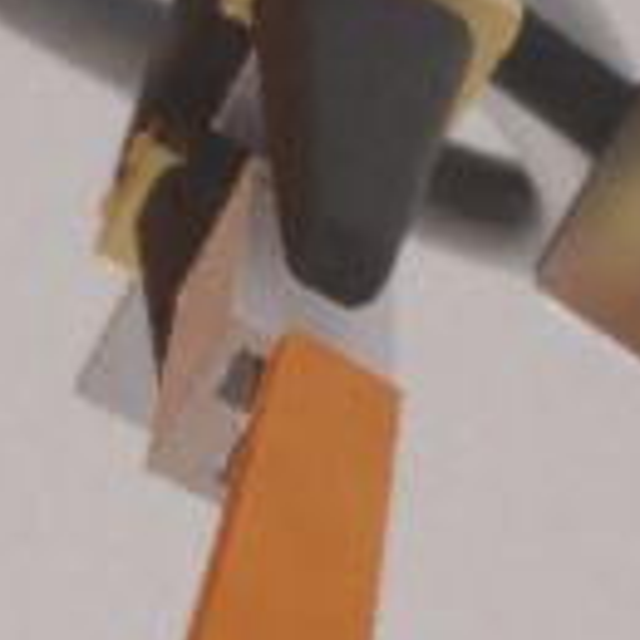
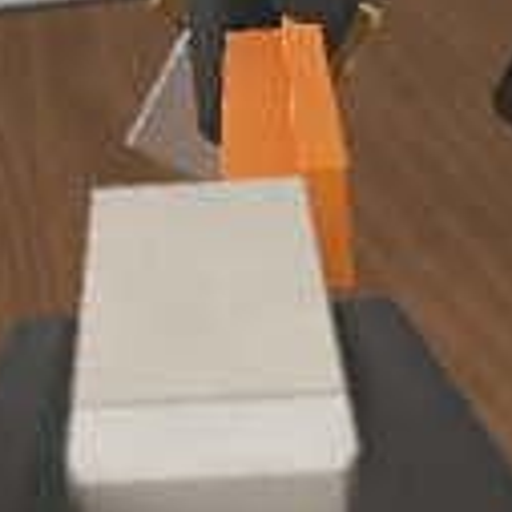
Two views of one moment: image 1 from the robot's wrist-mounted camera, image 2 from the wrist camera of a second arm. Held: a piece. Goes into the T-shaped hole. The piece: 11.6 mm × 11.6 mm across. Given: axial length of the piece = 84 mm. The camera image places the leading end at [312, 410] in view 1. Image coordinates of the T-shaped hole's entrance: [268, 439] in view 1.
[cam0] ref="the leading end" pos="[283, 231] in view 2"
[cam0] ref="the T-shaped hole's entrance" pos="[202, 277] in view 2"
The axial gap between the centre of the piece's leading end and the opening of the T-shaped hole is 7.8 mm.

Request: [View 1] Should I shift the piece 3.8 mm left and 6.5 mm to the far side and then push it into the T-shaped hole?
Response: No. Tilt the piece's tail end 3° right and 4° to the far side, pivoting on its leading end. Then make that move, and slide it straight in.
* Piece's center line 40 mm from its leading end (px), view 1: [272, 592]
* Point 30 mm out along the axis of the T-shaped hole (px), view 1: [253, 589]
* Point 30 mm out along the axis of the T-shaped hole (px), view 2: [196, 160]
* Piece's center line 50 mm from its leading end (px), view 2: [274, 101]
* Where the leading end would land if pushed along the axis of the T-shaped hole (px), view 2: [289, 265]
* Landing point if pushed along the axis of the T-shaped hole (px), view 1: [314, 376]
